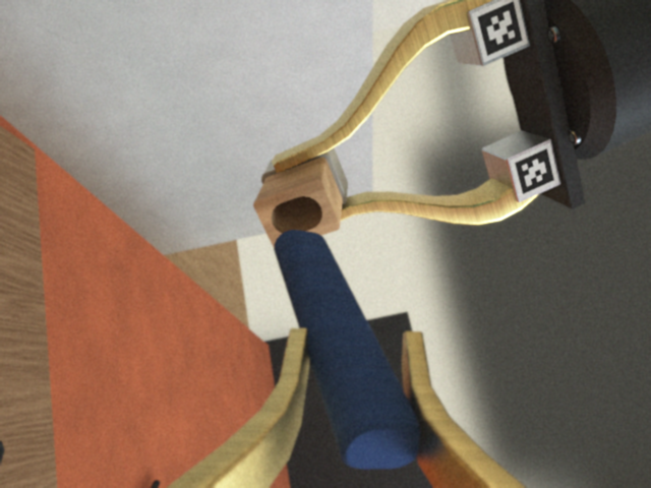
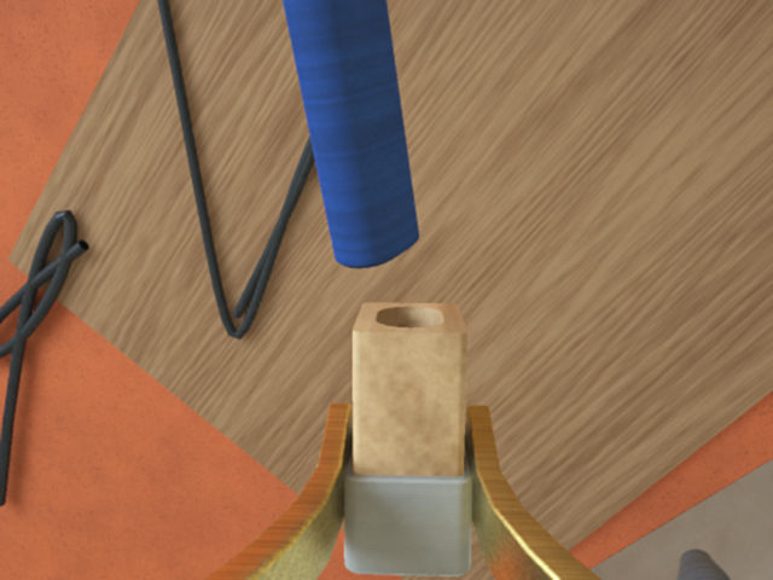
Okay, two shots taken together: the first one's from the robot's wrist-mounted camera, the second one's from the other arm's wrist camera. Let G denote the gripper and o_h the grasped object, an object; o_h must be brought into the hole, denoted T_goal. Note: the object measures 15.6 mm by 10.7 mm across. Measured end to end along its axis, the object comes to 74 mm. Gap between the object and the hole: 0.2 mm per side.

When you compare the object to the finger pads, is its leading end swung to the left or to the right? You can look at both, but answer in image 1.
left
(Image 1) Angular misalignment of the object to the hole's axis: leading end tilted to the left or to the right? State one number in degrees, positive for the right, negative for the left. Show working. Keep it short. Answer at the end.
Leading end at (300, 246)
50 mm back along its center line: (347, 359)
If it were straight, that would be at (274, 355)
The difference has a component of 72.1 px to the right
At about 4.87 px/mm, that's 72.1 / 4.87 = 14.8 mm
Its back end leans asin(14.8 / 50) = 17° that way, so its leading end points to the left
Answer: -17
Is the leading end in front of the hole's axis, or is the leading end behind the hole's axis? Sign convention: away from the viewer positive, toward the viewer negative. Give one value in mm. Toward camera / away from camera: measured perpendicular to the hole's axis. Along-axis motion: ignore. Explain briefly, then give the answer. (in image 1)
Image 1: leading end at (300, 246), hole at (296, 216)
Image 2: leading end at (378, 250), hole at (409, 316)
Let g be the gap along the axis, d the offset away from image 1's camera, and s the offset to the right in image 1
s ≈ 3.2 mm
In image 1 it looks 8.1 mm out along the axis: 0.41 g + 0.91 d - 0.02 s = 8.1
In image 2 it looks 10.5 mm out along the axis: 0.98 g + 0.13 d - 0.18 s = 10.5
Solving: g = 10.8 mm, d = 4.1 mm
Answer: +4.1
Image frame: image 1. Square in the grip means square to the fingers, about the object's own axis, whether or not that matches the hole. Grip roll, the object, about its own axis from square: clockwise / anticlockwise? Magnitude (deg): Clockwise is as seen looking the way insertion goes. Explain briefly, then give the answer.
Across its leading end, its midline runs from (276, 243) to (322, 249)
Square in the fingers, that would run from (276, 249) to (323, 243)
So it's rolled about 16° clockwise
Answer: clockwise, 16°
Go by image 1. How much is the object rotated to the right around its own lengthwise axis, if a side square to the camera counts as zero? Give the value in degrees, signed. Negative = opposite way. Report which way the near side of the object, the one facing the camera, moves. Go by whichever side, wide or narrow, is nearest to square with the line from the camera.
+34
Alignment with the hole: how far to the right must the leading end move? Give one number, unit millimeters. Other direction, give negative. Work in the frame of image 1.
-3.2
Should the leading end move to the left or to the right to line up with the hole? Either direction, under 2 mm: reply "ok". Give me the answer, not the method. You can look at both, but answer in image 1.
left
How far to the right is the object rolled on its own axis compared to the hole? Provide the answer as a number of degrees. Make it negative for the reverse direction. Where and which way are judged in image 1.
+37
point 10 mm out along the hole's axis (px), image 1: (292, 229)
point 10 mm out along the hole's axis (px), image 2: (410, 255)
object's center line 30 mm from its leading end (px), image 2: (345, 55)
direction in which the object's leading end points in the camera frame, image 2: [0.15, 0.89, 0.42]
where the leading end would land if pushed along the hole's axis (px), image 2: (378, 316)
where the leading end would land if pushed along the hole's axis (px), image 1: (303, 230)
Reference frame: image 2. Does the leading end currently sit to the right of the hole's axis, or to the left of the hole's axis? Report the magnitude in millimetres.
left, 5.2 mm
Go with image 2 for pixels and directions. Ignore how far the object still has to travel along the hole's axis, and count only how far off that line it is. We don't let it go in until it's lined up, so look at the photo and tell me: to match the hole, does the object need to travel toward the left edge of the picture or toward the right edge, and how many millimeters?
Toward the right edge, 5.2 mm
